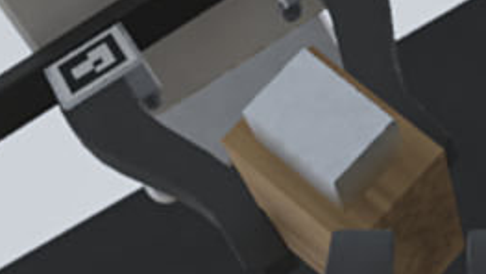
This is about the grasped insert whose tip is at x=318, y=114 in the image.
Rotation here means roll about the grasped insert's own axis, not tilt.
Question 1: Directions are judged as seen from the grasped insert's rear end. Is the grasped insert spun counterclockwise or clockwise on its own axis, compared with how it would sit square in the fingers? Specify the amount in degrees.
Clockwise, 15.0°
